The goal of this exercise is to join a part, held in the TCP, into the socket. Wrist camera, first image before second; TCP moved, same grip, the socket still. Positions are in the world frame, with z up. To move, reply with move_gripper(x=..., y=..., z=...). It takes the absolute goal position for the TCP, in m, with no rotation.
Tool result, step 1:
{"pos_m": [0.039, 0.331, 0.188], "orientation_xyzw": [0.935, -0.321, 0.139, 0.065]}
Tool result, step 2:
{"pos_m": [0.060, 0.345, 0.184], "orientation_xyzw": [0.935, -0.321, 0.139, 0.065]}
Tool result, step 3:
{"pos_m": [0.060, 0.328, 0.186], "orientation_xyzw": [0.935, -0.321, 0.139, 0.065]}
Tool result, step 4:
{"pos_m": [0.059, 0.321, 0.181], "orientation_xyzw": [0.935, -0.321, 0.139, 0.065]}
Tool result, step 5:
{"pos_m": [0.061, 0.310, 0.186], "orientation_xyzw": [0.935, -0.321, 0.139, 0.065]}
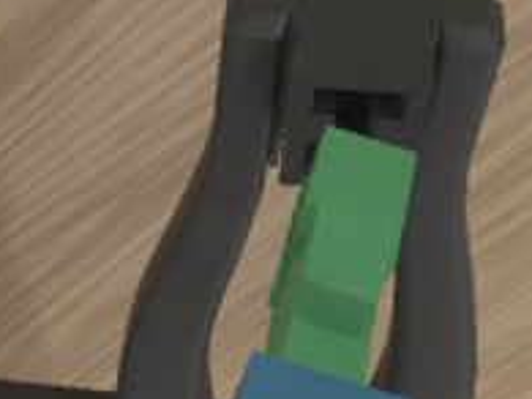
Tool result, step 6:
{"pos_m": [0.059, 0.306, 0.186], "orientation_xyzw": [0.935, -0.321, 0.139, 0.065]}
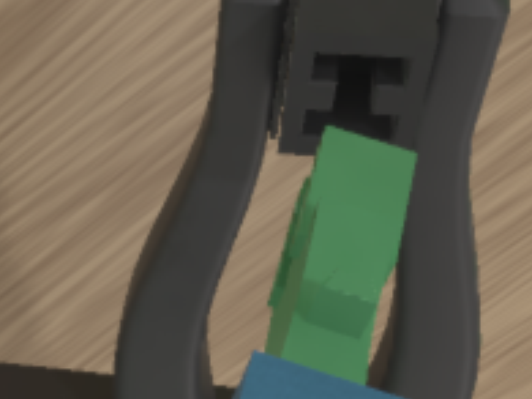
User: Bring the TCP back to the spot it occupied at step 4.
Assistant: move_gripper(x=0.059, y=0.321, z=0.181)

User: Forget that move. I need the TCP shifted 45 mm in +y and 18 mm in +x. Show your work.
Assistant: Now at [0.059, 0.306, 0.186]
Move by [0.018, 0.045, 0.000]
x: 0.059 + 0.018 = 0.077
y: 0.306 + 0.045 = 0.351
z: 0.186 + 0.000 = 0.186
Answer: move_gripper(x=0.077, y=0.351, z=0.186)
